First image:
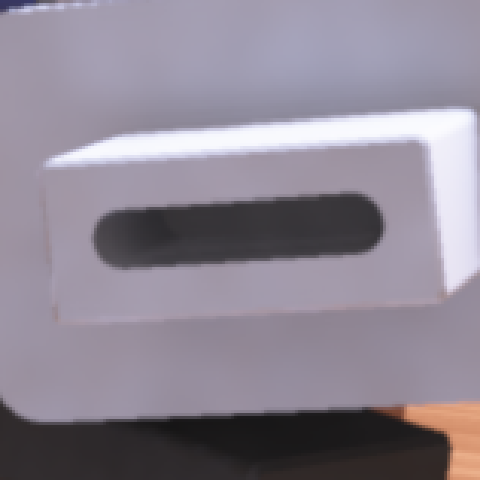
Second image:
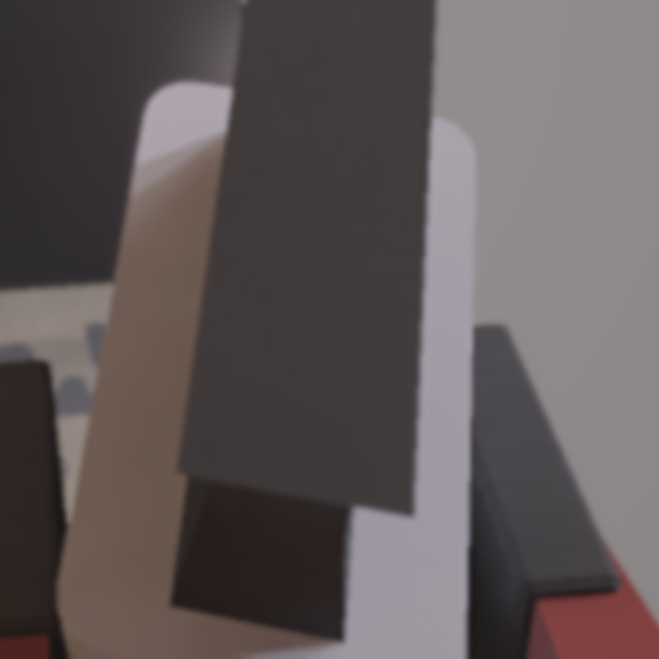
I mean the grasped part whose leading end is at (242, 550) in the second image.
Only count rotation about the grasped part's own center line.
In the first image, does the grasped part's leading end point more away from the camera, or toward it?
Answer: toward
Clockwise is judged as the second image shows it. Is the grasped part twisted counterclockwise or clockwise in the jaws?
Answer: clockwise
